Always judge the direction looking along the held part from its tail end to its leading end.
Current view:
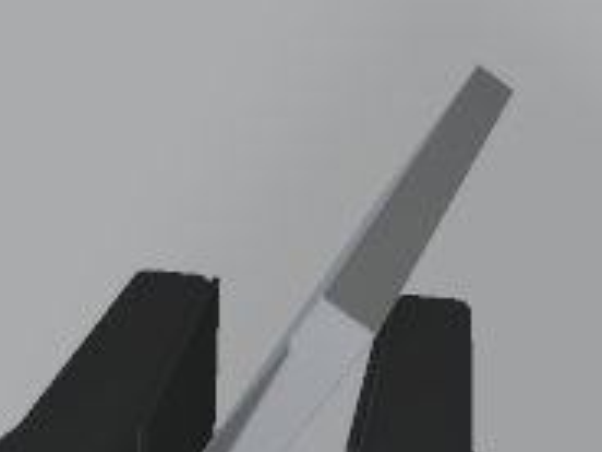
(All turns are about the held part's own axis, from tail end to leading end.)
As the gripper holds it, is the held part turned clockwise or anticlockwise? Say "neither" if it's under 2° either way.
clockwise
